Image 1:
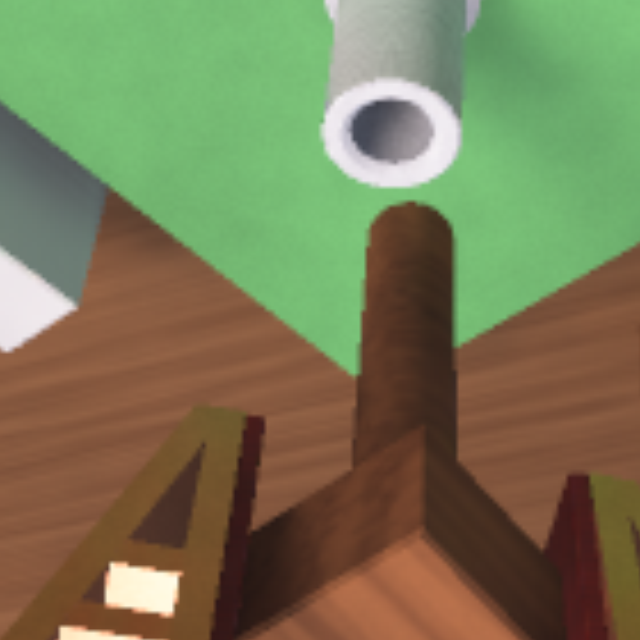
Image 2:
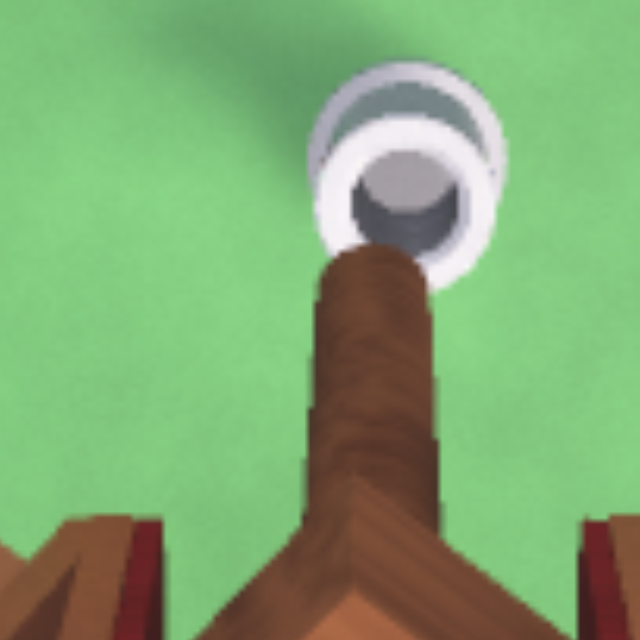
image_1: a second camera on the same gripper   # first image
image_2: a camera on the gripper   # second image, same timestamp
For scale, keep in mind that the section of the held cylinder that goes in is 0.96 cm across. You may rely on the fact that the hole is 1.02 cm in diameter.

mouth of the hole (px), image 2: [405, 205]
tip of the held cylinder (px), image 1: [410, 240]
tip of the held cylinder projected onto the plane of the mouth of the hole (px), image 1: [418, 114]
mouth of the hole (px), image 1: [391, 137]
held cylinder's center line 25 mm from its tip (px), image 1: [407, 362]
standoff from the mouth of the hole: 22.1 mm
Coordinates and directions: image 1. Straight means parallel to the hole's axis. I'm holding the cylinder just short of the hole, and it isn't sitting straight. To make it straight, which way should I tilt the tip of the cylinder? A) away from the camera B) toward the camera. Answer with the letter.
B
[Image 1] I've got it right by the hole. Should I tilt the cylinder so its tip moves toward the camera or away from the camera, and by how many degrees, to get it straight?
Tip toward the camera, 14°
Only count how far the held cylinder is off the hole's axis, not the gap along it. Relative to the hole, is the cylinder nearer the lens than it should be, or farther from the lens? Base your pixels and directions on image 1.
Nearer
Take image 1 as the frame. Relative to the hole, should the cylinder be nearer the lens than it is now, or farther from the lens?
Farther
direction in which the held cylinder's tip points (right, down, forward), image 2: [-0.01, -0.30, 0.95]
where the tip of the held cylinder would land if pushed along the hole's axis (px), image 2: [378, 250]
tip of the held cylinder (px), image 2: [373, 295]
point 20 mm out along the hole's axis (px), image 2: [403, 242]
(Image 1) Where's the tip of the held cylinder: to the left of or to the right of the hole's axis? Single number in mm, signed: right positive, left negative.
3.0
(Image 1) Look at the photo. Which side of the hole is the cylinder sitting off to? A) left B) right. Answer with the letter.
B
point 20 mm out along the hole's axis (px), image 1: [383, 249]
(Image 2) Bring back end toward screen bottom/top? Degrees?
Toward screen top, 14°
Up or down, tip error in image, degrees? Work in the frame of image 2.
Up 14°
